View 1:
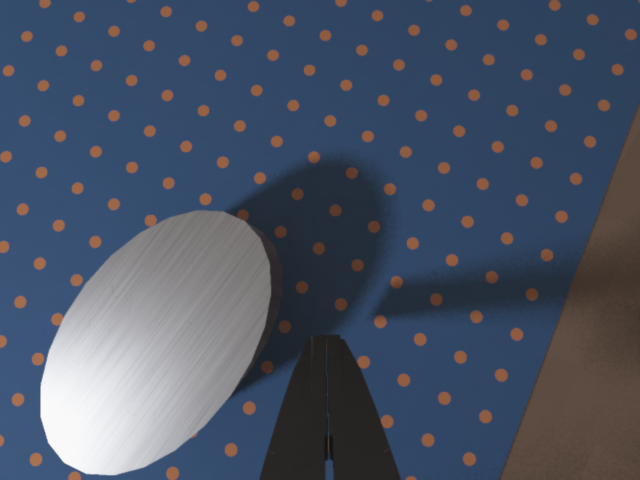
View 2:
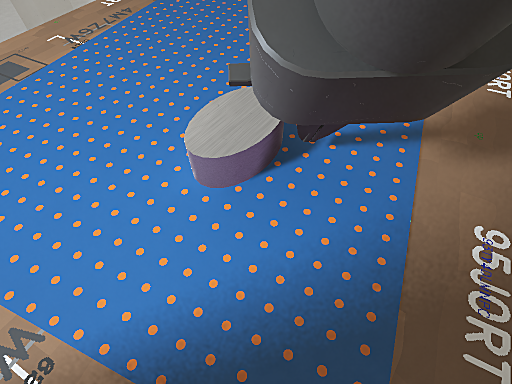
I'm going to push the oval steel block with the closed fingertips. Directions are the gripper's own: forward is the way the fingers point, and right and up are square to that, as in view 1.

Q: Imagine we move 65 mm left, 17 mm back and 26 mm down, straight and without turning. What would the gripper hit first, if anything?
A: The oval steel block

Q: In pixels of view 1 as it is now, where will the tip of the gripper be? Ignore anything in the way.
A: (160, 431)

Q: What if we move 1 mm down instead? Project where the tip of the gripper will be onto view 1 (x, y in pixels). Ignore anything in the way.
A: (326, 348)

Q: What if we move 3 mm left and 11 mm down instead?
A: (318, 365)

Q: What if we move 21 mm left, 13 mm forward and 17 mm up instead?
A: (272, 291)

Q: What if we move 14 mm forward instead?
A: (325, 321)

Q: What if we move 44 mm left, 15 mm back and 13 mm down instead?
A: (210, 404)

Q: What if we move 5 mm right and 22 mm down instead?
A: (339, 383)

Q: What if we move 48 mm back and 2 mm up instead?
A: (329, 473)
